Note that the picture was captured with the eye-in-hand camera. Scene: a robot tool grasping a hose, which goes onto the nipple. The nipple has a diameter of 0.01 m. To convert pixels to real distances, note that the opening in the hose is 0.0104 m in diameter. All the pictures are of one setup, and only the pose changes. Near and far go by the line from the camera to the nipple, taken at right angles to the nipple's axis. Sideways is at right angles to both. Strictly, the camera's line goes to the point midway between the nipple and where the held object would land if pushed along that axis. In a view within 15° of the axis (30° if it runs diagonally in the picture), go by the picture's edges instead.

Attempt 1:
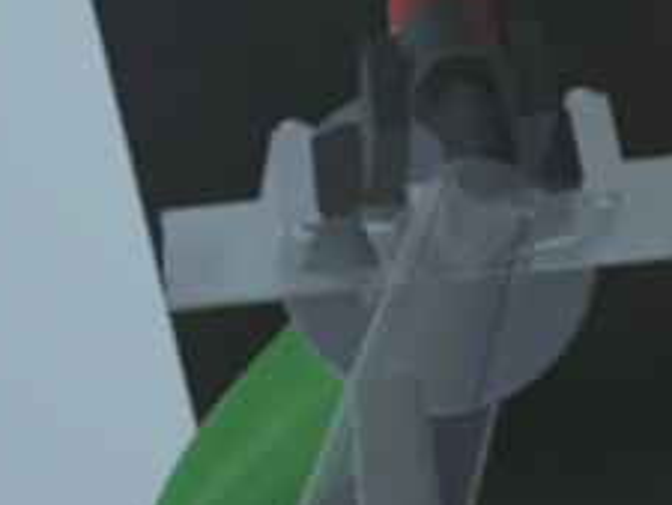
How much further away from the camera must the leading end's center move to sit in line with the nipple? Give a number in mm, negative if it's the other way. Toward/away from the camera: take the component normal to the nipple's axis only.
1

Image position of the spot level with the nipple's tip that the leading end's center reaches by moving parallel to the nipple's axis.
(476, 176)

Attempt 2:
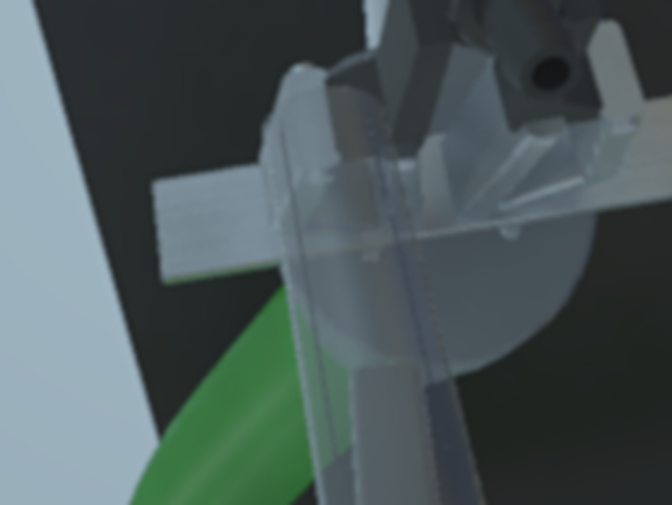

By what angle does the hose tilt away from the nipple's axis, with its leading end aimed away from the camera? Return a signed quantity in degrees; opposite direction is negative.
-20

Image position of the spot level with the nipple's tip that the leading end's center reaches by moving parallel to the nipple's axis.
(318, 98)

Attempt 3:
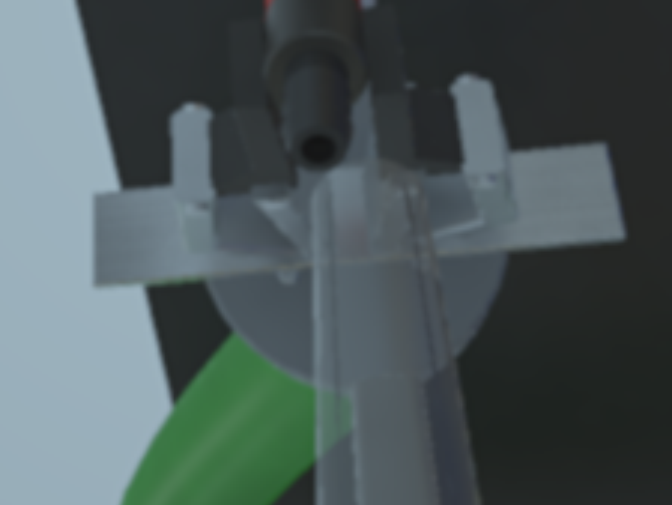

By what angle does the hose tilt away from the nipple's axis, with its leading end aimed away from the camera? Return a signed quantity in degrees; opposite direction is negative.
0

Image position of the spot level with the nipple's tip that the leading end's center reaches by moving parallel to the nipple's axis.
(363, 148)

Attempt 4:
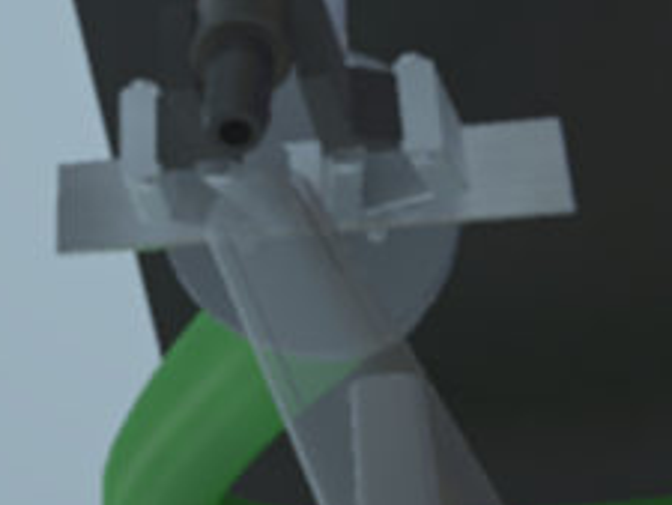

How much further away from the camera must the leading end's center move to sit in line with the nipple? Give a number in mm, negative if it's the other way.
2

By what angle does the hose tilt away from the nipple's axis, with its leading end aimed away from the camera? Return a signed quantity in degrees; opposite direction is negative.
4

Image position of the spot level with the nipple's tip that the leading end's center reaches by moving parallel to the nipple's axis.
(266, 124)

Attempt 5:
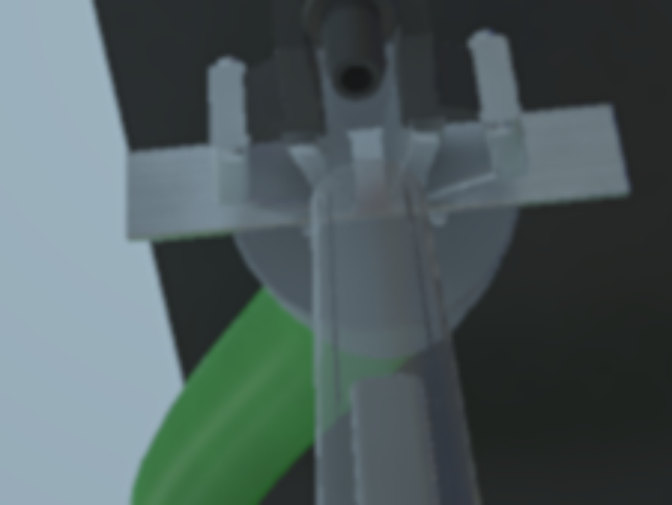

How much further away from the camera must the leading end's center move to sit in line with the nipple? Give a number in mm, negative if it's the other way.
0

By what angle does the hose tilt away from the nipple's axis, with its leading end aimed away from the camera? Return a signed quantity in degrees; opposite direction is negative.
0

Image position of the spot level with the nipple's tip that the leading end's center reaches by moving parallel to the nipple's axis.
(356, 79)

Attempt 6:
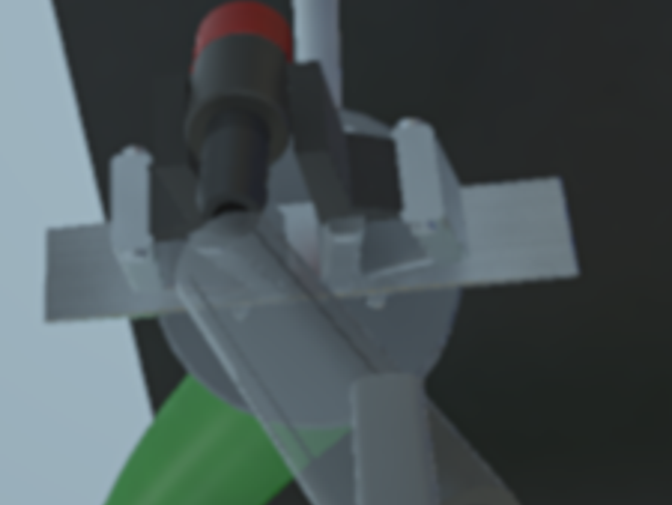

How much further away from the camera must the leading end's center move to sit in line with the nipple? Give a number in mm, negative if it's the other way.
1

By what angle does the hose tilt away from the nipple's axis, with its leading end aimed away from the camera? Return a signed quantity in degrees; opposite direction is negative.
11

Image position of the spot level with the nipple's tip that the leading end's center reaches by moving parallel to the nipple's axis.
(233, 207)

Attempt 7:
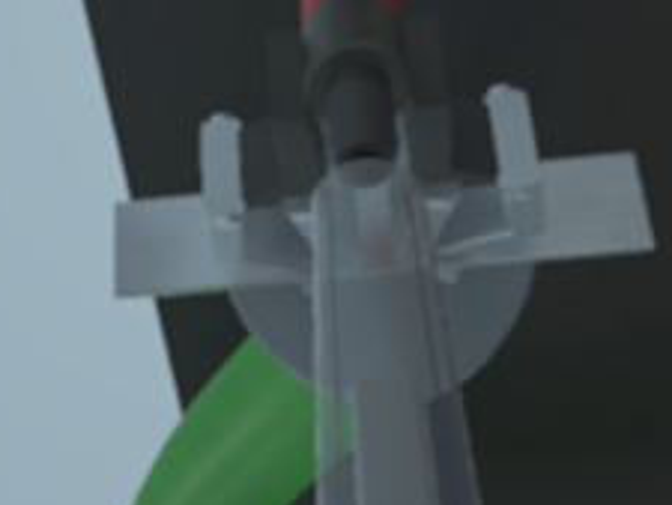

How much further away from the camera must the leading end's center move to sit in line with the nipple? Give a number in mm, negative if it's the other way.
0

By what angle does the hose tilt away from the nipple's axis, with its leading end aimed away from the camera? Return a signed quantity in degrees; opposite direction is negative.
0

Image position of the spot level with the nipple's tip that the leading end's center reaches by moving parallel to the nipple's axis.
(365, 165)

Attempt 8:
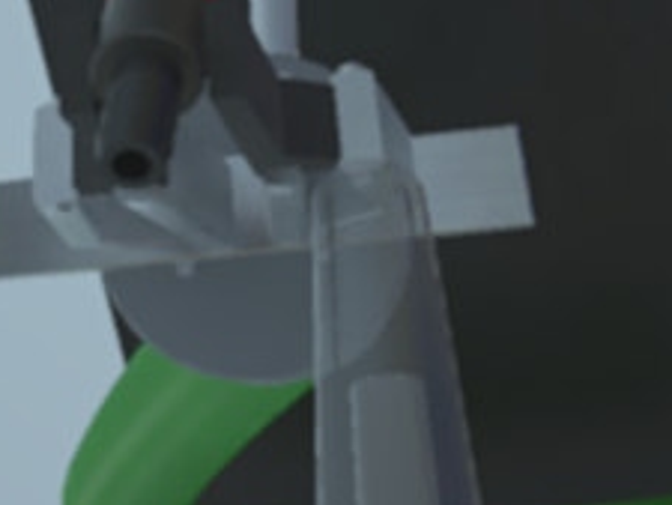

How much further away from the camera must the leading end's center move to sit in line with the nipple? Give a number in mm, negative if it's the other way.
-5

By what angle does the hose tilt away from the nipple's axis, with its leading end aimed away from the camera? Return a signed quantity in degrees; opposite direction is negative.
2

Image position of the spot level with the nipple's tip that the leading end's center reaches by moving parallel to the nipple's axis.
(368, 200)
